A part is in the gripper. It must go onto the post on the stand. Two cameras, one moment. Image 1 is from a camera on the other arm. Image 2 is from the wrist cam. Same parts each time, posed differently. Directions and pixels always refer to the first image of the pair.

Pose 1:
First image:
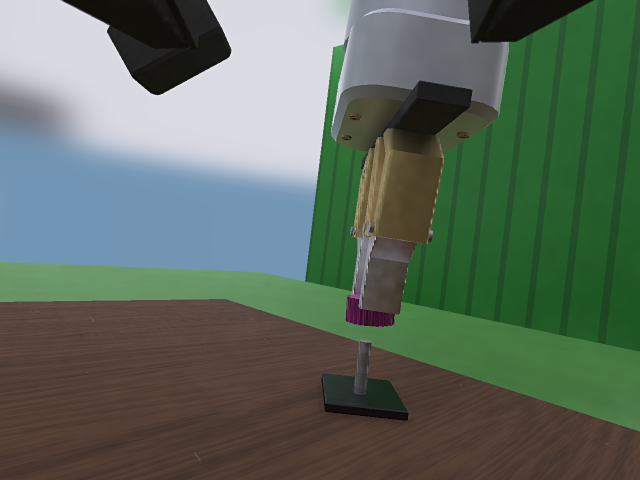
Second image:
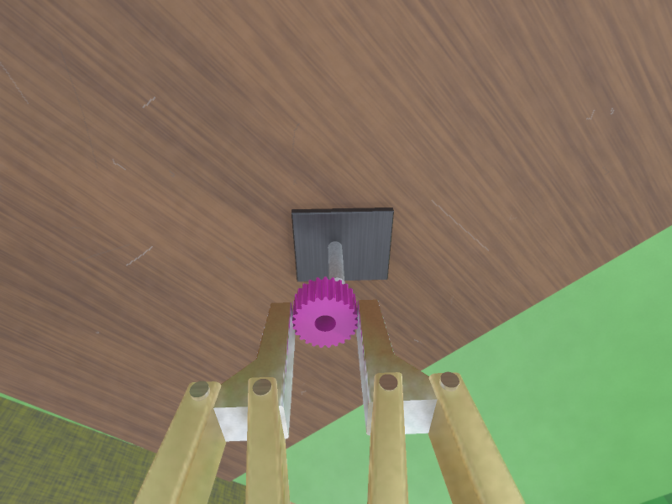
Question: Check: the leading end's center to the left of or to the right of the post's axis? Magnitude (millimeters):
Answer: Right, 1 mm
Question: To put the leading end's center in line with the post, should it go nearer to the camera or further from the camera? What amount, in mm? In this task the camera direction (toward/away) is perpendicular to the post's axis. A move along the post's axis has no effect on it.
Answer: Further, 4 mm
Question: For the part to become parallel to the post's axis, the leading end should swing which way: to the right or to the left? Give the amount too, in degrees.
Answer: Left, 4 degrees
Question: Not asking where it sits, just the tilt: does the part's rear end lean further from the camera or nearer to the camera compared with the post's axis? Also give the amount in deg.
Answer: Nearer, 1 degree
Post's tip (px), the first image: (365, 340)
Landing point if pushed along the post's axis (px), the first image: (367, 343)
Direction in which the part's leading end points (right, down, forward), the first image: [-0.05, 1.00, 0.00]
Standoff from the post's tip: 9 mm

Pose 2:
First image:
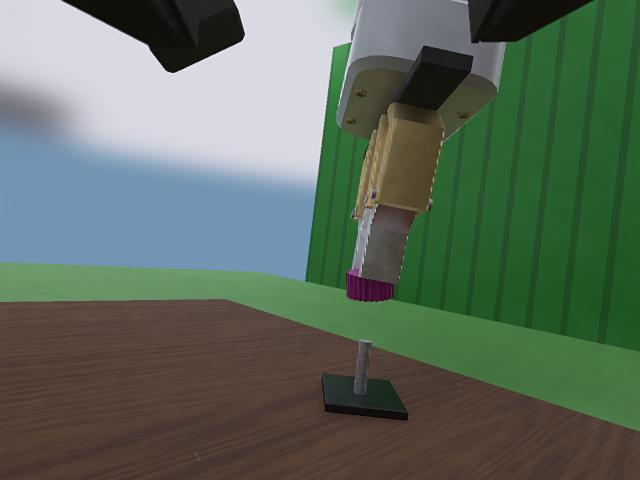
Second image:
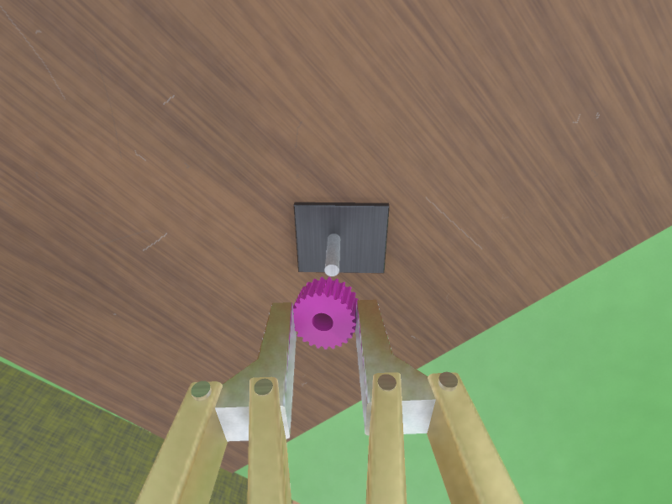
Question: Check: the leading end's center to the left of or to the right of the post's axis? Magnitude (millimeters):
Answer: 0 mm
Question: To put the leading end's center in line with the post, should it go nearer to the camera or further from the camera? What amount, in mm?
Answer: 0 mm
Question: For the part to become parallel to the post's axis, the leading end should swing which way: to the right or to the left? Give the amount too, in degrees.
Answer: Left, 7 degrees
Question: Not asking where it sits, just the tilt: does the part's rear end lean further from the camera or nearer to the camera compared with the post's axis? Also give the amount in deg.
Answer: Nearer, 9 degrees
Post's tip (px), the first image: (365, 340)
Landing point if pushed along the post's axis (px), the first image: (364, 341)
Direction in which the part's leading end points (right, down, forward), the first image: [0.03, 0.99, 0.12]
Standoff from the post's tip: 20 mm

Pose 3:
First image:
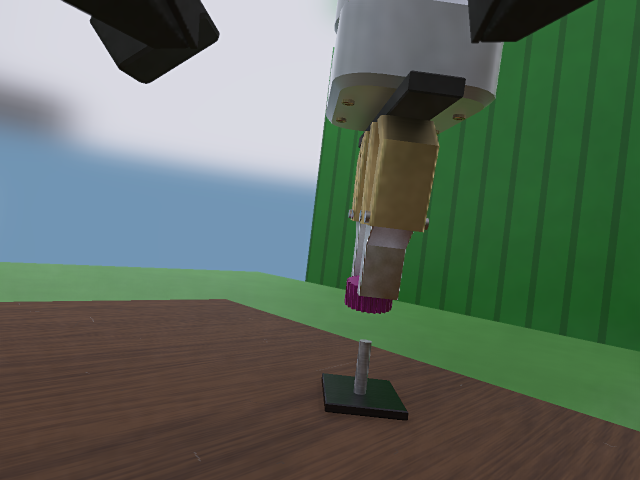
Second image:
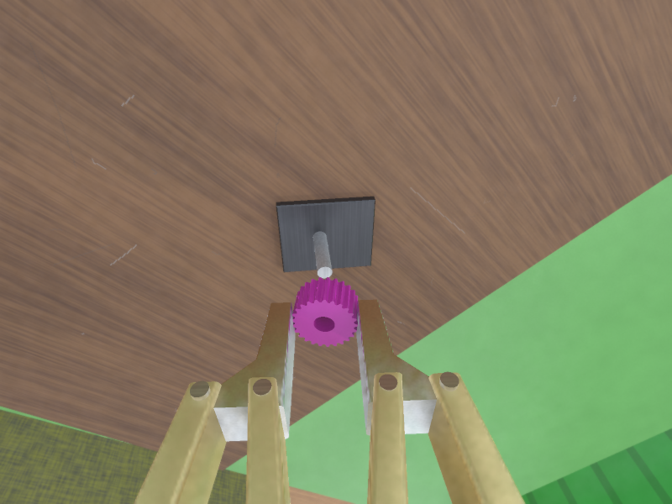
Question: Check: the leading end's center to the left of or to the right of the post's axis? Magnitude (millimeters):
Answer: Left, 1 mm
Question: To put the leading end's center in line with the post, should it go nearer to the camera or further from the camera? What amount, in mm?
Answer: Further, 1 mm
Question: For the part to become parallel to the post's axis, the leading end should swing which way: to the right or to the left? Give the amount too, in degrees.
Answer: 0 degrees
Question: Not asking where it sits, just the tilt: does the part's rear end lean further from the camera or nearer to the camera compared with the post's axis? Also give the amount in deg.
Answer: Nearer, 11 degrees
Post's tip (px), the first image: (365, 340)
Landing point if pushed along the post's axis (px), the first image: (363, 341)
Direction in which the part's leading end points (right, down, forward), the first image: [-0.10, 0.98, 0.19]
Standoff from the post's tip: 16 mm
